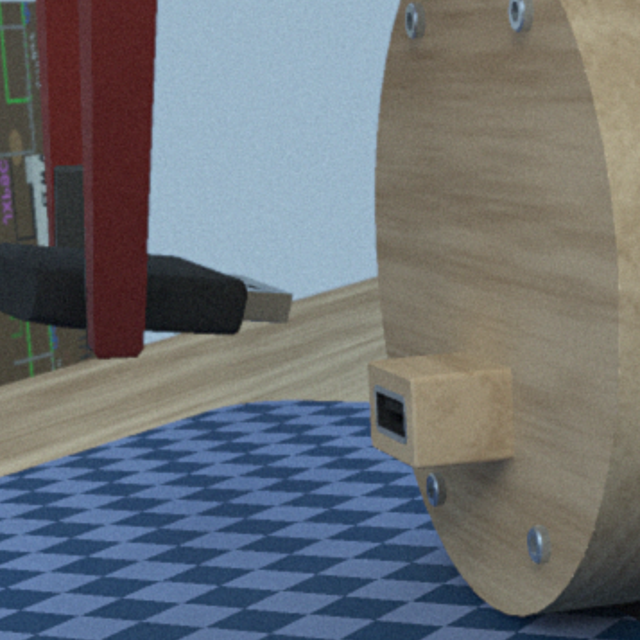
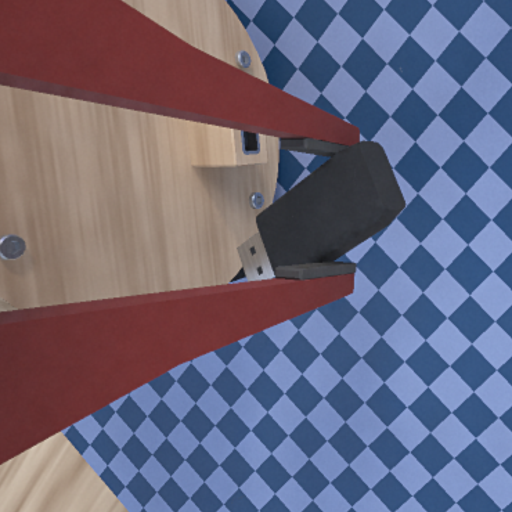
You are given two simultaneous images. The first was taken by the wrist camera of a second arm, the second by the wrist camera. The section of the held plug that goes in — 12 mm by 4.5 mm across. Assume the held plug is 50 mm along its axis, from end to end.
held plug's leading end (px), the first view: (264,298)
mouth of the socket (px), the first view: (390,414)
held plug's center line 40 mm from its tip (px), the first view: (54,286)
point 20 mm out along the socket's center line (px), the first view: (249,429)
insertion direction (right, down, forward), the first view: [0.96, -0.12, 0.24]
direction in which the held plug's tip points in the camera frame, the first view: [0.71, -0.05, 0.70]
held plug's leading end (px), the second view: (251,268)
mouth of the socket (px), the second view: (249,127)
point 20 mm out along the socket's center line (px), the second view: (314,125)
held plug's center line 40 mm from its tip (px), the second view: (354,195)
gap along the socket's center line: 8.0 mm
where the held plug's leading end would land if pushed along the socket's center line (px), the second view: (225,267)
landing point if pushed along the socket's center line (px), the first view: (315,294)
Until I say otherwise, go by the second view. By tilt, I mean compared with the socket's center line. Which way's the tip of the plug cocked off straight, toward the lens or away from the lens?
Away
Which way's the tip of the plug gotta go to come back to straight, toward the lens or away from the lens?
Toward
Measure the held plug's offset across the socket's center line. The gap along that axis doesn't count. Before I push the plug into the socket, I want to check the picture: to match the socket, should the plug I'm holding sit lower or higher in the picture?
higher
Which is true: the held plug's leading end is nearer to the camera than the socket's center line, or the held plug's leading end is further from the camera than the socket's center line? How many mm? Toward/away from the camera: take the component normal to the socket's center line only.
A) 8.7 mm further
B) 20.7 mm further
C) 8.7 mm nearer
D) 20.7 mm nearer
C
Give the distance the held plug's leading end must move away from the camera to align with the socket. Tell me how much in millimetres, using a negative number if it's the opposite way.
8.7
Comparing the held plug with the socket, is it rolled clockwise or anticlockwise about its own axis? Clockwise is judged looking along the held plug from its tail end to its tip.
clockwise
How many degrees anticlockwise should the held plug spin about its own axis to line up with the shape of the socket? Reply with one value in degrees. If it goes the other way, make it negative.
10
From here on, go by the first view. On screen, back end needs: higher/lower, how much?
Lower, 5°
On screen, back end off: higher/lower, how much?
Higher, 5°
